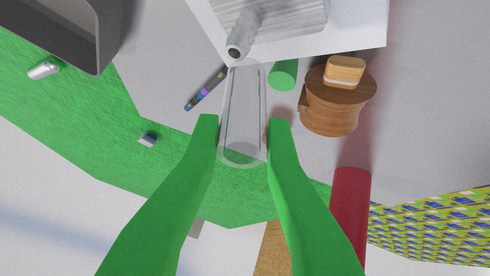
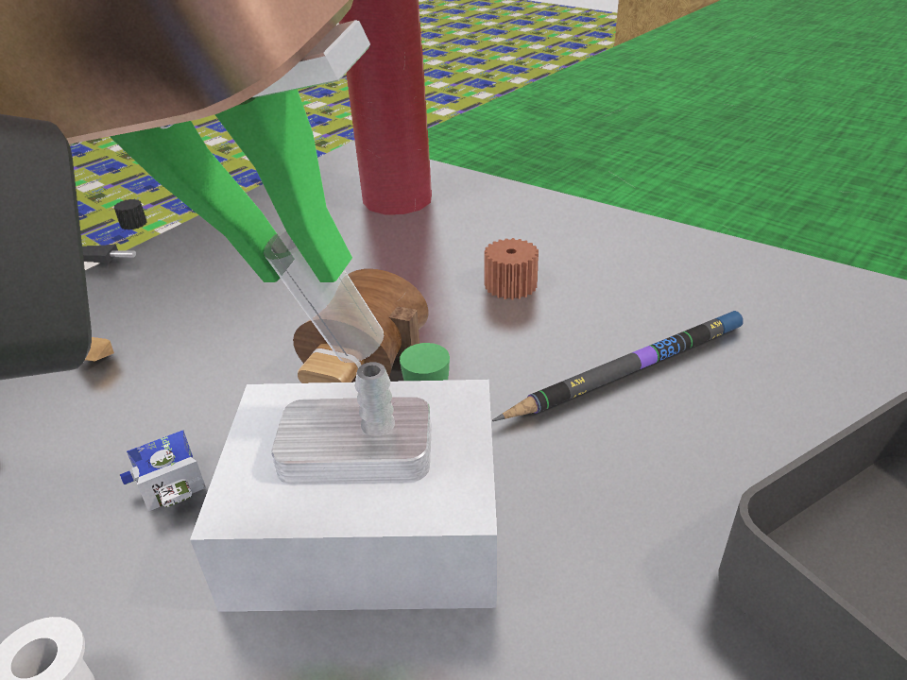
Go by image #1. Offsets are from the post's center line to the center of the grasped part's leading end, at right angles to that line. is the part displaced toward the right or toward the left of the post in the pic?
toward the right
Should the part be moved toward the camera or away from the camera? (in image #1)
toward the camera
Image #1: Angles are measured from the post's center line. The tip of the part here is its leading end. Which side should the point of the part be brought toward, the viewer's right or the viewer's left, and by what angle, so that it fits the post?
The viewer's right, 10°
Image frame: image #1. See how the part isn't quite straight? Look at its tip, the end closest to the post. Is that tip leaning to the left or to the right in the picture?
Left
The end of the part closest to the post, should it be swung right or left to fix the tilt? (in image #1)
It should be swung right.
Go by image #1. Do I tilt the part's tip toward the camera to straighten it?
Yes.
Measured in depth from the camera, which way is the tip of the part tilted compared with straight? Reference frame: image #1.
Away from the camera
